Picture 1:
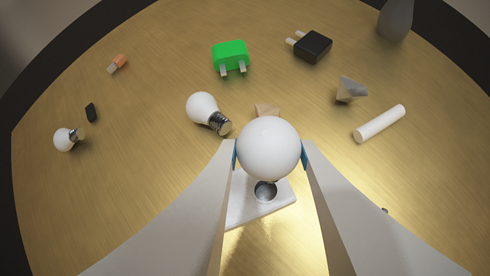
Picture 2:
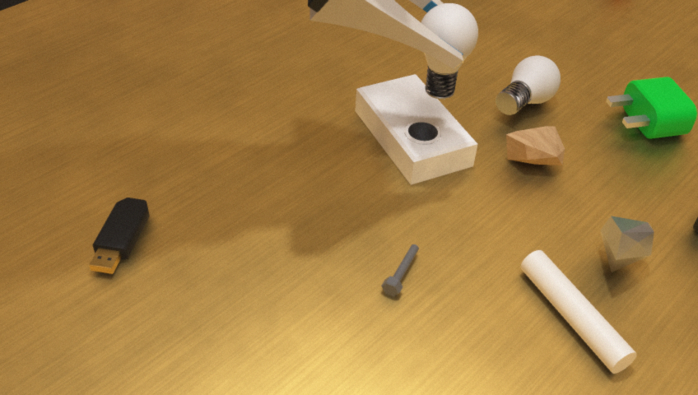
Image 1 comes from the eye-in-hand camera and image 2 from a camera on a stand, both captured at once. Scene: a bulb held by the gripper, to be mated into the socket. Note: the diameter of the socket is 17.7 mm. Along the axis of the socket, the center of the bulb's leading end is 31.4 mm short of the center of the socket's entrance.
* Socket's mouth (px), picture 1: (265, 190)
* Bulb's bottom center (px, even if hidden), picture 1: (270, 171)
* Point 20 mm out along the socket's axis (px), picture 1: (265, 184)
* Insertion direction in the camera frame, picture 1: [0.10, 0.45, 0.89]
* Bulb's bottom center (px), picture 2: (439, 91)
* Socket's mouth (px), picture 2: (422, 131)
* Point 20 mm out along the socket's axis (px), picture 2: (426, 104)
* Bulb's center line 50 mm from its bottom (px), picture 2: (451, 10)
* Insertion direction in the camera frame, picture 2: [-0.04, 0.72, 0.69]
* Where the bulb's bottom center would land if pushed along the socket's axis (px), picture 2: (433, 135)
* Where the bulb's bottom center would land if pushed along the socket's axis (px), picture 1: (270, 183)
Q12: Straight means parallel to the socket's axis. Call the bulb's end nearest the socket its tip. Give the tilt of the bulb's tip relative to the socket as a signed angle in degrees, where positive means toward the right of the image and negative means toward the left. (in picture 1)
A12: +2°
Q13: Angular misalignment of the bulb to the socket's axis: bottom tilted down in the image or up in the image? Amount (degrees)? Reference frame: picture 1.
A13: 0°
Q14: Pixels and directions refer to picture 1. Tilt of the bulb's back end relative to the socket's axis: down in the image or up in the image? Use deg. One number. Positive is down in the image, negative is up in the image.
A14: 0
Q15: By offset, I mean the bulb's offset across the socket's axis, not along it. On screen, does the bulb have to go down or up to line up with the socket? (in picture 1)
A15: Down
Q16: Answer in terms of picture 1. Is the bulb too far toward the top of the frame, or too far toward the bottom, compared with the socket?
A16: Too far toward the top
